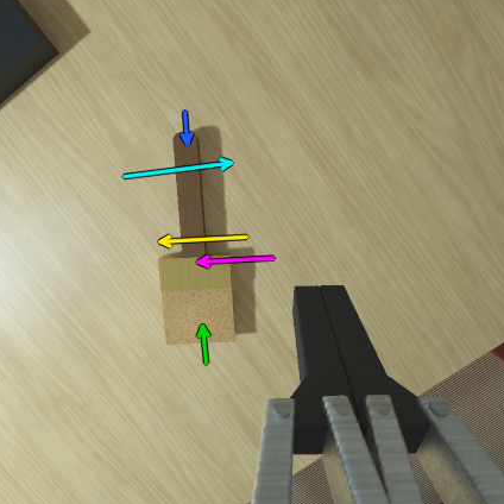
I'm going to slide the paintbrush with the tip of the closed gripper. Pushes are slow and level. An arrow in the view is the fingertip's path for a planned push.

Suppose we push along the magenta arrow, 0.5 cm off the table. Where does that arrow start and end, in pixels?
From (273, 258) to (198, 262)

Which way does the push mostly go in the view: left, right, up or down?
left

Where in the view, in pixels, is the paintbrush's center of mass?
(195, 263)

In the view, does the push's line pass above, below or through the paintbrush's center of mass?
Through it

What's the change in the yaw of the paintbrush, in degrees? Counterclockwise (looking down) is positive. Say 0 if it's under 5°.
0
